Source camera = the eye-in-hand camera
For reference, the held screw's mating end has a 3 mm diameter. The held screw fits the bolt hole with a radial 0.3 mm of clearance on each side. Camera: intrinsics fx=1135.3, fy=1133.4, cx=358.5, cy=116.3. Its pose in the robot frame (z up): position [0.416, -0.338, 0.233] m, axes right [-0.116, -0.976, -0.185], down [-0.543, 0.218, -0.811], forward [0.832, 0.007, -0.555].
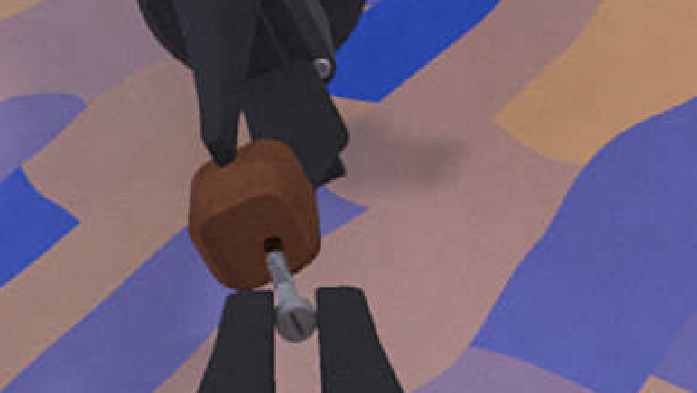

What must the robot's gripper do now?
Swing the held screw's rear end 7 deg left and 7 deg to the far side, pivoting on its leading end. Move the held screw 8.1 mm to the far side. Then push it straight in.

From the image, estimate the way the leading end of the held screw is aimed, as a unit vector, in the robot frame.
[0.96, 0.14, -0.25]

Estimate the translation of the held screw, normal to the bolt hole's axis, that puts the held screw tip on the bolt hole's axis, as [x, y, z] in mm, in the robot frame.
[-1.2, 1.9, -7.8]

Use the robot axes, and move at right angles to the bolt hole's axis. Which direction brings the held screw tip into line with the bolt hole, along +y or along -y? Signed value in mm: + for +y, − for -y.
+1.9

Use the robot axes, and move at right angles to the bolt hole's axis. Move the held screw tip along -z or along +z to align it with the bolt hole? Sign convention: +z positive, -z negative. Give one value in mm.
-7.8

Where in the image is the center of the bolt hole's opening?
x=273, y=245

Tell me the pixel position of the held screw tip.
x=275, y=260

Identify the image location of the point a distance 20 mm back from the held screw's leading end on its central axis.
x=295, y=319

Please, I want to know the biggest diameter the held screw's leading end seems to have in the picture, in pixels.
20 px

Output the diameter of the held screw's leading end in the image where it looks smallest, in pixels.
18 px

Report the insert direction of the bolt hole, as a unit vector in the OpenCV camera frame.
[-0.09, -0.41, 0.91]

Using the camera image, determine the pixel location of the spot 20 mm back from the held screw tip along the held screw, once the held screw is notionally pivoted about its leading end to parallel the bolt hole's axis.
x=278, y=336

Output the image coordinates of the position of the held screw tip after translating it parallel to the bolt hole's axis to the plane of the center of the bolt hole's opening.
x=273, y=203
